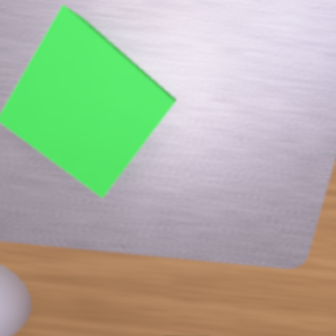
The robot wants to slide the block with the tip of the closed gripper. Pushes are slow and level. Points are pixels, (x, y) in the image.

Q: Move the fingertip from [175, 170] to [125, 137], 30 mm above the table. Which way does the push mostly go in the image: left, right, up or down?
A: left

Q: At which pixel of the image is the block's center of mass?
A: [92, 109]

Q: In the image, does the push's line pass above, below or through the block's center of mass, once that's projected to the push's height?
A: Through it

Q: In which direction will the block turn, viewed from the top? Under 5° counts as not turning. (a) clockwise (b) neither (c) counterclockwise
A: b
